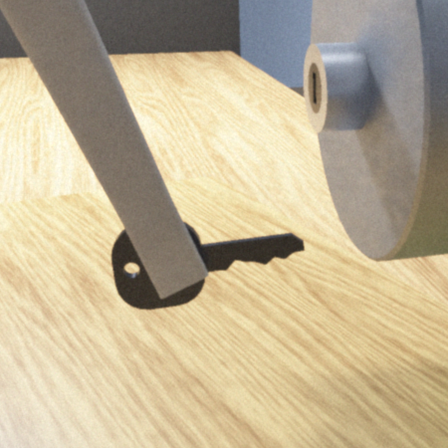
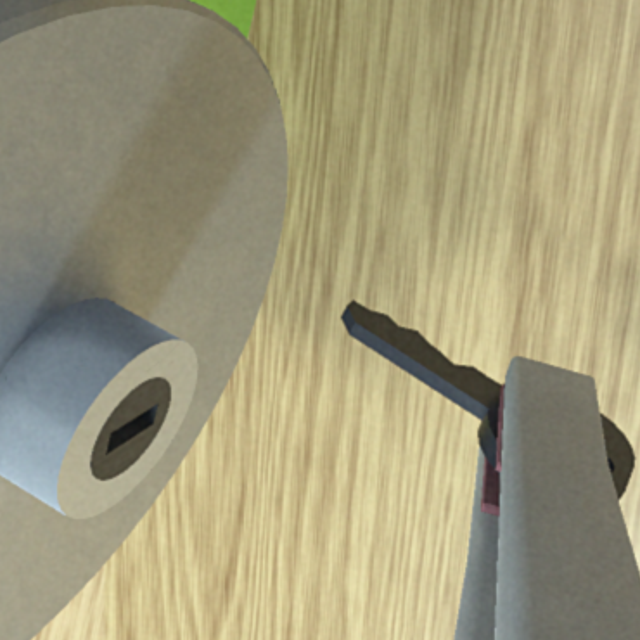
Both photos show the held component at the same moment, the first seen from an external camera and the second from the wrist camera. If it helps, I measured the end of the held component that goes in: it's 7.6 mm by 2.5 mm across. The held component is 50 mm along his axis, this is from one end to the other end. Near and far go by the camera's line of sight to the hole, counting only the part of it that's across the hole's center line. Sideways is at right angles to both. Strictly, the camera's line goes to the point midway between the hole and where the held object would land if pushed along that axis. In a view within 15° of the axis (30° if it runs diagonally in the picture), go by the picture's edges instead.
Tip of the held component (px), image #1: (304, 245)
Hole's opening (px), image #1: (314, 88)
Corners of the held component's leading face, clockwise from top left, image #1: (303, 240), (304, 242), (304, 250), (304, 247)
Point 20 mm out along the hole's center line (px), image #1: (239, 91)
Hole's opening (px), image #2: (132, 428)
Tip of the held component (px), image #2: (346, 308)
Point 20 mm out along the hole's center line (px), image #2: (269, 508)
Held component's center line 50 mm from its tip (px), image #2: (622, 486)
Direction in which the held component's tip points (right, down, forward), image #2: [-0.85, -0.52, 0.11]
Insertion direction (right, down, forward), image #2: [-0.88, -0.40, 0.24]
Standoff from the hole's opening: 4.0 mm
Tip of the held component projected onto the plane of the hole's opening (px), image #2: (325, 297)
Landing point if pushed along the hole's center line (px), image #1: (318, 244)
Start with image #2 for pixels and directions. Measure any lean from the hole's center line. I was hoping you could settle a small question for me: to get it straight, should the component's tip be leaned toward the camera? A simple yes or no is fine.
No
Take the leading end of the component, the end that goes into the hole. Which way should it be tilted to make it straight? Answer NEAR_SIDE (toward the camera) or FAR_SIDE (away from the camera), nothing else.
FAR_SIDE
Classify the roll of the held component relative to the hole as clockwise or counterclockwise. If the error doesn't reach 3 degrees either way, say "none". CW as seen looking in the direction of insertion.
none
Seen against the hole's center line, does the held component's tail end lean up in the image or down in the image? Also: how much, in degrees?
Down, 5 degrees
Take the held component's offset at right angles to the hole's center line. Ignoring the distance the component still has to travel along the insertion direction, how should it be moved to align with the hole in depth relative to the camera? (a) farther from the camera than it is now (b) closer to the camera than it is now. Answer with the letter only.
b
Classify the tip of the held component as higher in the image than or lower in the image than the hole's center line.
Higher
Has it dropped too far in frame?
No
